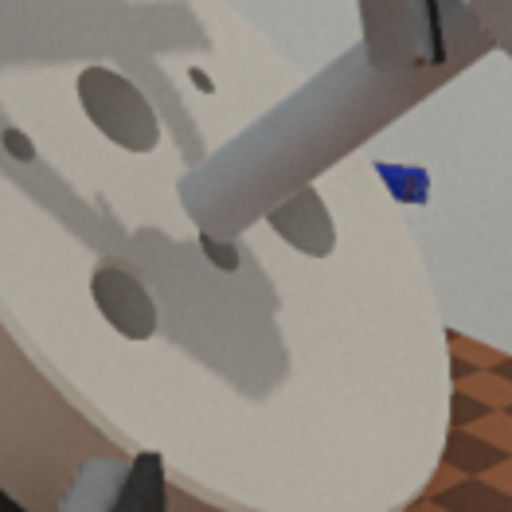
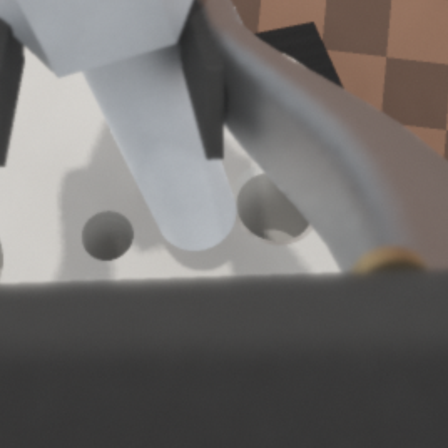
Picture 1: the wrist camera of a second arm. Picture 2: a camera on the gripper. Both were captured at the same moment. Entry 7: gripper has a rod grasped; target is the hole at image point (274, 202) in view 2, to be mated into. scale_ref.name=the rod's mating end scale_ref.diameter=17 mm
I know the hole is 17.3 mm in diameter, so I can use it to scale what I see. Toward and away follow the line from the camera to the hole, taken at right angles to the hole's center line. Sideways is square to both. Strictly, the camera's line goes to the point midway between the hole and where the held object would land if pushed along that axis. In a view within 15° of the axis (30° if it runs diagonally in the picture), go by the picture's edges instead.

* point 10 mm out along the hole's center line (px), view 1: (161, 273)
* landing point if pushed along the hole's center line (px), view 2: (199, 245)
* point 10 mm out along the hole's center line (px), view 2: (275, 179)
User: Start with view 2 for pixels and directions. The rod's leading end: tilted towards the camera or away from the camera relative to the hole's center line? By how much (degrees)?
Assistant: away, 1.0°
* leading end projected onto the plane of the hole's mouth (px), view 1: (157, 248)
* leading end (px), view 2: (195, 211)
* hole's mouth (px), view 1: (129, 299)
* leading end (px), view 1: (204, 209)
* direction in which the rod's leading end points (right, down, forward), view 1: [-0.77, 0.51, 0.39]
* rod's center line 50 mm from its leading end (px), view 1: (393, 68)
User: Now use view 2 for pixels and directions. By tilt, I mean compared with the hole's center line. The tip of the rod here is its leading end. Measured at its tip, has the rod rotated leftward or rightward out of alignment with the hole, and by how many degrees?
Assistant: Rightward, 8.3°
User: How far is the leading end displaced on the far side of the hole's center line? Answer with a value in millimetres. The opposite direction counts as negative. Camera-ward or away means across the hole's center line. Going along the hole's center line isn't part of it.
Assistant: -10.6
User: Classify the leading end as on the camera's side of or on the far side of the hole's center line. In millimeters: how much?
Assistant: camera's side, 10.6 mm
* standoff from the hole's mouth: 15.1 mm
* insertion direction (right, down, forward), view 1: [-0.71, 0.48, 0.52]
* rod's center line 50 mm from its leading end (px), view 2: (137, 72)
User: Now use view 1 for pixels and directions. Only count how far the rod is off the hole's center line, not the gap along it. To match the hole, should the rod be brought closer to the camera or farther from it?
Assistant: Closer
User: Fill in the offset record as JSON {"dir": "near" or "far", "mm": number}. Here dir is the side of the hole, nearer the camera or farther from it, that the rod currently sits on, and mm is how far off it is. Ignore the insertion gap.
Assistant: {"dir": "far", "mm": 19.6}
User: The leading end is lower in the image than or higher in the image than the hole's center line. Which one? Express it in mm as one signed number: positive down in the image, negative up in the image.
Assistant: -4.4
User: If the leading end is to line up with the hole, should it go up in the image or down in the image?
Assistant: down
